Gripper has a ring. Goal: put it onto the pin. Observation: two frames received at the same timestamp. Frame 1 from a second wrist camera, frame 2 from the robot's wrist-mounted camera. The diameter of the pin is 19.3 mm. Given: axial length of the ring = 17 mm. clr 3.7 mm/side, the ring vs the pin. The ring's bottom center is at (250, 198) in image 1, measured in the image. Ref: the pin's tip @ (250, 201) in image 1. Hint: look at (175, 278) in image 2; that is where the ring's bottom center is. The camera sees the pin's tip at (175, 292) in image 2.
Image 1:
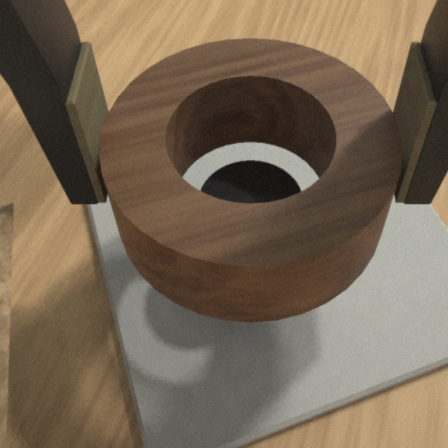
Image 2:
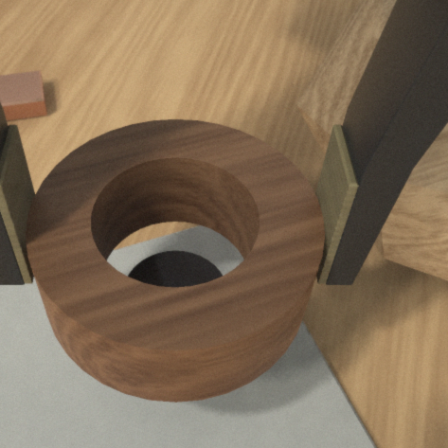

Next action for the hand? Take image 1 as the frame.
It's lined up and straight, so slide it straight on.
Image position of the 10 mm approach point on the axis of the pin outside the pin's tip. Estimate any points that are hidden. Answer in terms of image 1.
(250, 167)
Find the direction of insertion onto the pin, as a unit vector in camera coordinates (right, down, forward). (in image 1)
[0.00, 0.65, 0.76]
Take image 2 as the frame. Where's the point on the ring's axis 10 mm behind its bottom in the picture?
(175, 244)
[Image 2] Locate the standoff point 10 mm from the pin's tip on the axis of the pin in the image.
(175, 259)
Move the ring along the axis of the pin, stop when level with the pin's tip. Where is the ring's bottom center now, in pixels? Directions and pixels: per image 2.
(175, 286)
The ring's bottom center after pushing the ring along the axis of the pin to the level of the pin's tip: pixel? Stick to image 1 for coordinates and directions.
(250, 207)
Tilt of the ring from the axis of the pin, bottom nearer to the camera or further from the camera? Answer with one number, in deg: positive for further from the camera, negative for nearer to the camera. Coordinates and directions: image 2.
0
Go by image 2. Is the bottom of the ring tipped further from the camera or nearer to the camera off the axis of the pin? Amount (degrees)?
0°
